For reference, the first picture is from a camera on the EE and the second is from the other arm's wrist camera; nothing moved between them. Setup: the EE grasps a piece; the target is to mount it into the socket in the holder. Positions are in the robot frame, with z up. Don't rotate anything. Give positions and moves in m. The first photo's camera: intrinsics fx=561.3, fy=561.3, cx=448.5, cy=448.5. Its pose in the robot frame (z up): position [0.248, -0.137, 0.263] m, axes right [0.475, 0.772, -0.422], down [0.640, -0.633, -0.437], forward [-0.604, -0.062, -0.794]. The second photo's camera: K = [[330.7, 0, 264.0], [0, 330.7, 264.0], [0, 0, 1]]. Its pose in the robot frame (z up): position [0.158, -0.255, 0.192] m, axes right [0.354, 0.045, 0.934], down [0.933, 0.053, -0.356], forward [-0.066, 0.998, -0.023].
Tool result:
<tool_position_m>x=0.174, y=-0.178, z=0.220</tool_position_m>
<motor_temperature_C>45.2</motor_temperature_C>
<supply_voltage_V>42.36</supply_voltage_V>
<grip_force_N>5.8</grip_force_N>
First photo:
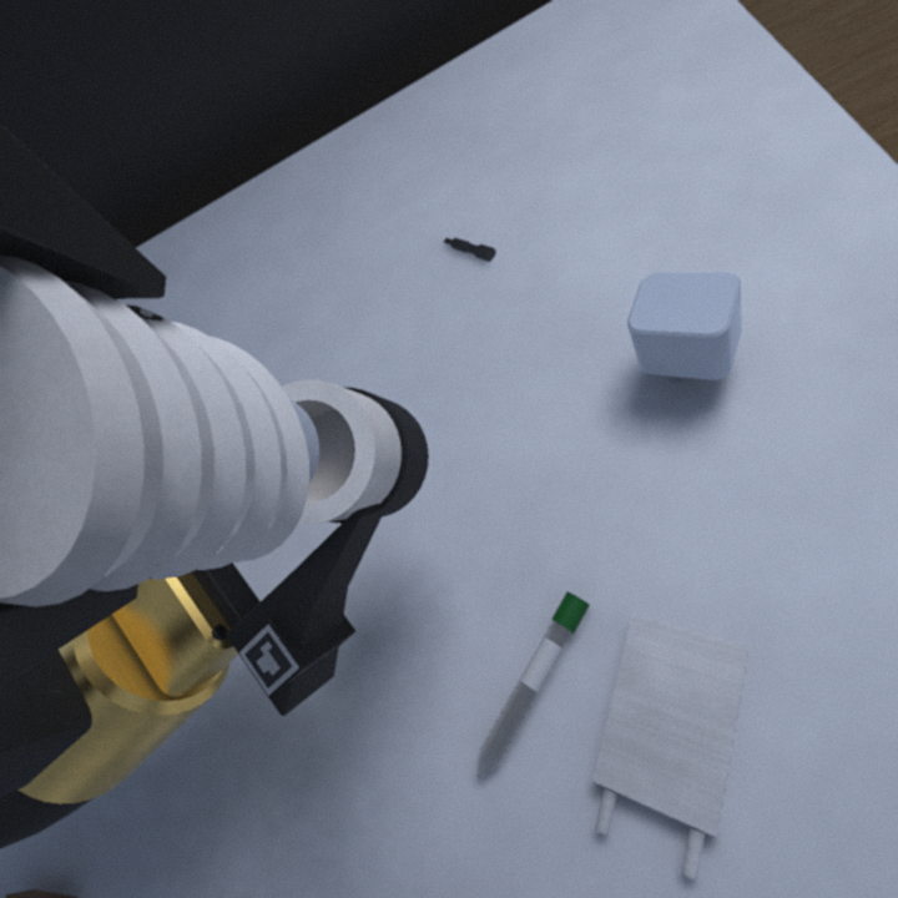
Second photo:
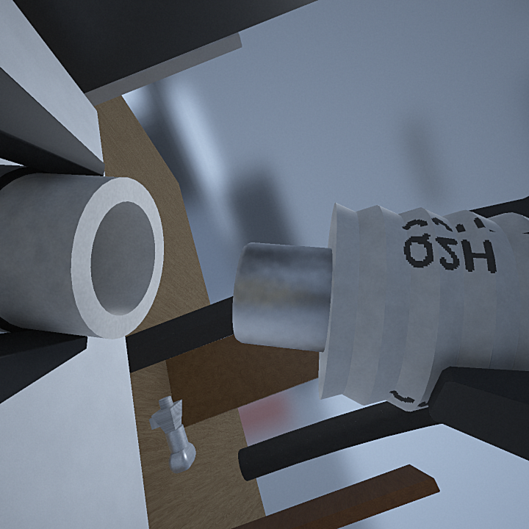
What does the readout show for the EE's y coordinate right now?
-0.178

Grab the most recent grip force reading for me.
5.8 N

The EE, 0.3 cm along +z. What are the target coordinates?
x=0.174, y=-0.178, z=0.223
